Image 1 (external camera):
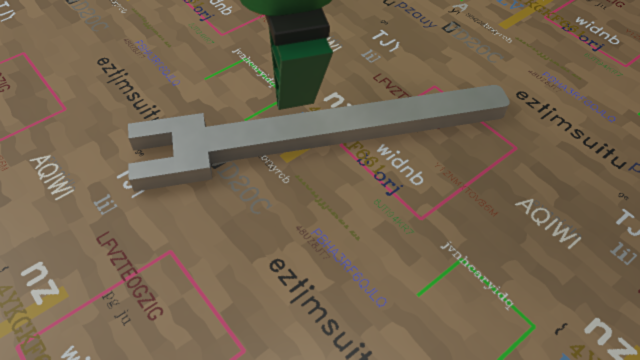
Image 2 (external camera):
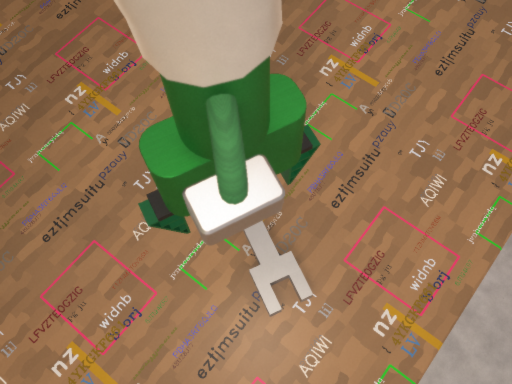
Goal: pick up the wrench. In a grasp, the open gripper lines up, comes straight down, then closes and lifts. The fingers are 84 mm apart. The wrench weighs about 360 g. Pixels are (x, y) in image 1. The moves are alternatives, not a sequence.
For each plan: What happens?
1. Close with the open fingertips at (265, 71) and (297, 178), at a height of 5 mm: It's held firmly, and lifts cleanly.
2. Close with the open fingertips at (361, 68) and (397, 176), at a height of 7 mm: It's held firmly, and lifts cleanly.
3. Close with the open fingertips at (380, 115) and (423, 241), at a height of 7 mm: A finger hits the wrench on the way in.
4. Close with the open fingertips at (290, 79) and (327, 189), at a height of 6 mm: It's held firmly, and lifts cleanly.
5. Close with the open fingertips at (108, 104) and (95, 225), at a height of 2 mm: The fingers miss it, and close on air.
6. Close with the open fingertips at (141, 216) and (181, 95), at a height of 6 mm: It swings in the fingers, since they grip too far from its center of mass.
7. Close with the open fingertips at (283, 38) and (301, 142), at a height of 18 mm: The fingers miss it, and close on air.
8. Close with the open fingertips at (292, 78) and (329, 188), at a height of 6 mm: It's held firmly, and lifts cleanly.
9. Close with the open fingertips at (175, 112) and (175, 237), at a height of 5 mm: It swings in the fingers, since they grip too far from its center of mass.
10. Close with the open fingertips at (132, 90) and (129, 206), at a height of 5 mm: It swings in the fingers, since they grip too far from its center of mass.
